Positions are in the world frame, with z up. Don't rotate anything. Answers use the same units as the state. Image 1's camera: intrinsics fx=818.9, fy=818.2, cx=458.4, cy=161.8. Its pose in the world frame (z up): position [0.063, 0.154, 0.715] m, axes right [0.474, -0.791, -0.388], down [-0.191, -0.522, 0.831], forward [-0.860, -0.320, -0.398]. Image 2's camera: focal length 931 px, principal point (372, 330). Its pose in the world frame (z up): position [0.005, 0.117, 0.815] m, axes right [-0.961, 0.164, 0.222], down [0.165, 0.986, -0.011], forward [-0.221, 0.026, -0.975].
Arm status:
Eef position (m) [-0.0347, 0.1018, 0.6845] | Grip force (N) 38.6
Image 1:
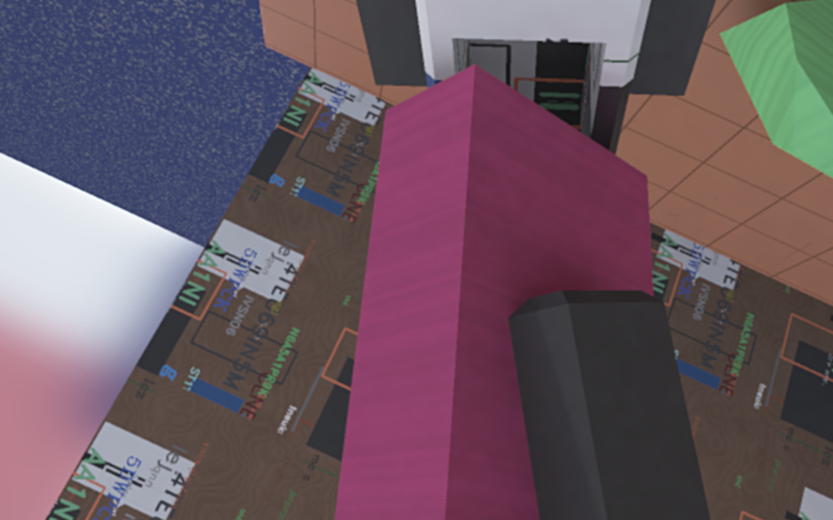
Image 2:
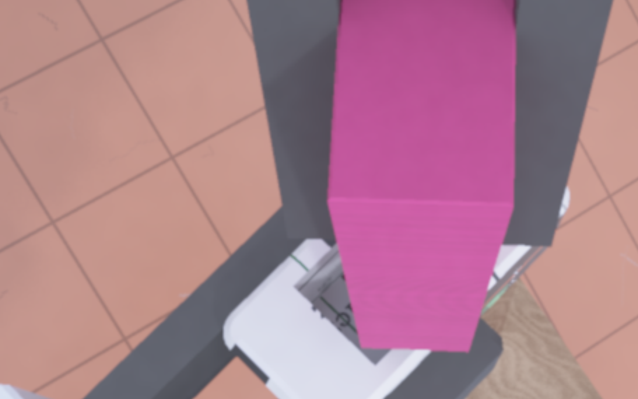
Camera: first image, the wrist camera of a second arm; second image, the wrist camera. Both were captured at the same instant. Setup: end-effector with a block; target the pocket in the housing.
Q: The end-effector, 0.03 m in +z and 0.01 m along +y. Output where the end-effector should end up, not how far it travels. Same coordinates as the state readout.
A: [-0.0347, 0.1118, 0.7145]
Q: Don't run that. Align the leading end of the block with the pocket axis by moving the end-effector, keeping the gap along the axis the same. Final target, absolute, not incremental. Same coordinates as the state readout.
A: [-0.0346, 0.1016, 0.6844]
